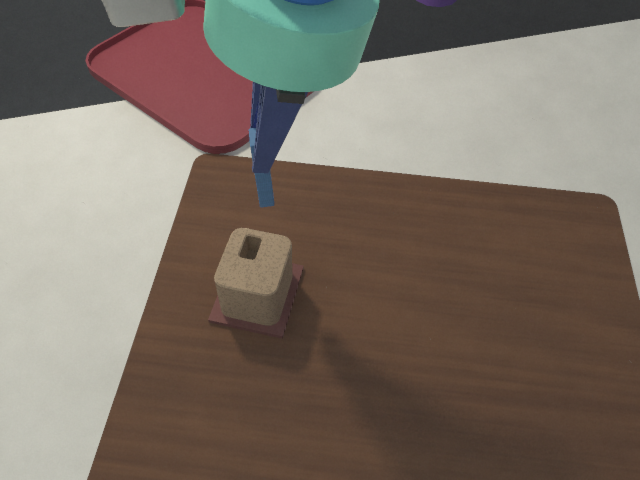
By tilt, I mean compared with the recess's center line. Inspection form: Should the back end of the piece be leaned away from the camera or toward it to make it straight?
The back end should be leaned 6.5° toward the camera.
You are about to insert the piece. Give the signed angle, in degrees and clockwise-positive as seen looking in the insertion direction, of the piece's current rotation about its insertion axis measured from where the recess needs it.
-20.7°
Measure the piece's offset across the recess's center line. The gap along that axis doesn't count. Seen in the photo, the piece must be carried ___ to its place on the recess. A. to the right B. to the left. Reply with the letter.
B
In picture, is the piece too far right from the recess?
Yes
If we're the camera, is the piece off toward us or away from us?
away from us
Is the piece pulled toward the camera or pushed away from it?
pushed
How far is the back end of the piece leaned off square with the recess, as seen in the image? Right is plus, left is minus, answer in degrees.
-2.9°
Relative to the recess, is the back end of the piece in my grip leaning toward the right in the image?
No
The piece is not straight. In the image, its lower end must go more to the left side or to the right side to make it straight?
left
